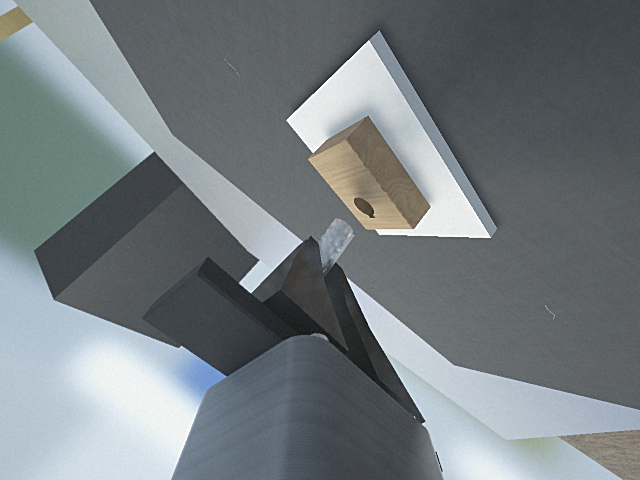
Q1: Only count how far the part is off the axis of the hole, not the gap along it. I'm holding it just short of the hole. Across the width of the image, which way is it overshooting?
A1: To the left.
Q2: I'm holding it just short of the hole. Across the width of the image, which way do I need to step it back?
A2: To the right.
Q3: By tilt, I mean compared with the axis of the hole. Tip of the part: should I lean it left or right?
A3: Right.
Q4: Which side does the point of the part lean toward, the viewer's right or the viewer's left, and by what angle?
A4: The viewer's left, 4°
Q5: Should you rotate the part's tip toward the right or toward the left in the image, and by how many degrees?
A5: Toward the right, 4°
